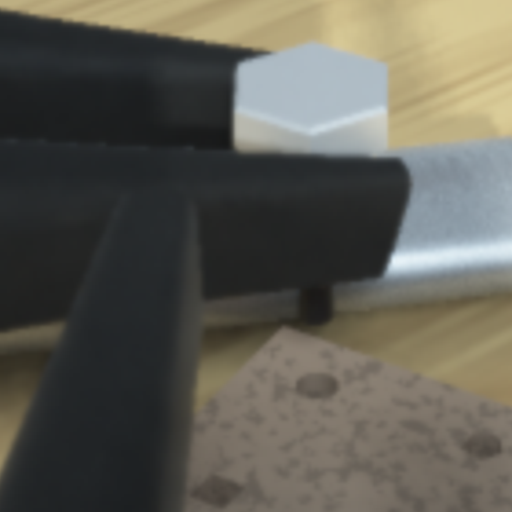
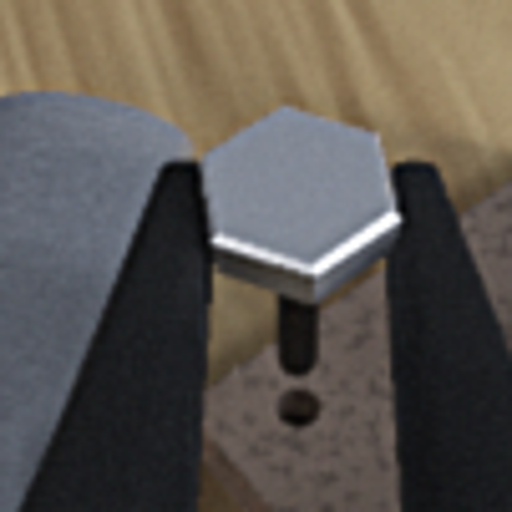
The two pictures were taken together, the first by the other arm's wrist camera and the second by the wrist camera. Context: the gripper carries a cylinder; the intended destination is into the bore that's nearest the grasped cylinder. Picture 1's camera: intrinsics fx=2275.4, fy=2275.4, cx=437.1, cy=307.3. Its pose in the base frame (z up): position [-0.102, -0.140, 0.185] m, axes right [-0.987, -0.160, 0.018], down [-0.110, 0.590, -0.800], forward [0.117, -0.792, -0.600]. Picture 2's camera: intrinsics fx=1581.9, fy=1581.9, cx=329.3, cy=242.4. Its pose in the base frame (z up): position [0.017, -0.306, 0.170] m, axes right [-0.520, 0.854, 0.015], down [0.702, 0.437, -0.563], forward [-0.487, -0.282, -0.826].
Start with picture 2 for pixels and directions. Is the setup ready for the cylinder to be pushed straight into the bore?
Yes. It's lined up and straight, so push it straight in.
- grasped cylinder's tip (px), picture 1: [316, 314]
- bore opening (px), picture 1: [317, 385]
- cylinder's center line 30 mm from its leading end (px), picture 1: [311, 100]
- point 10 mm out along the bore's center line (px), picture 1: [316, 320]
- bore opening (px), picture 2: [298, 407]
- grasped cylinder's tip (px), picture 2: [297, 358]
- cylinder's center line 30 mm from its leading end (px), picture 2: [298, 197]
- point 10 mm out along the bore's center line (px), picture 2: [297, 363]
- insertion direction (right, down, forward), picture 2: [-0.01, 0.56, 0.83]
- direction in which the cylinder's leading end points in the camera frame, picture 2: [-0.02, 0.56, 0.83]
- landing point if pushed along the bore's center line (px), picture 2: [298, 406]
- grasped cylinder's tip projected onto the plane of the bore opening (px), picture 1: [317, 385]
